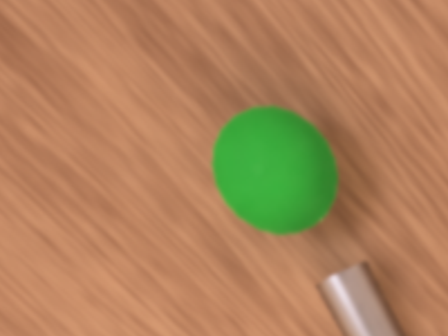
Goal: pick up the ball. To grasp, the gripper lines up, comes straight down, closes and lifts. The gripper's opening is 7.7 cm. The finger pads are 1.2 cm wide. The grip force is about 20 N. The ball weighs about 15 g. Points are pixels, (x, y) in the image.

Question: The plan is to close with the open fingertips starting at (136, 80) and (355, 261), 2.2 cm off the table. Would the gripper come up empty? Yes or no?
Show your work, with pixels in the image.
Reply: Way in: clear.
The fingers overlap it by 1.4 cm from their tips.
Width at the pads: 3.5 cm
Once gripped, the pads press on it about 10° from head-on.
Weight: about 15 g
Center of mass: (276, 172), 0.5 cm horizontally from the middle of where it's gripped
The pads can hold that.
Answer: No
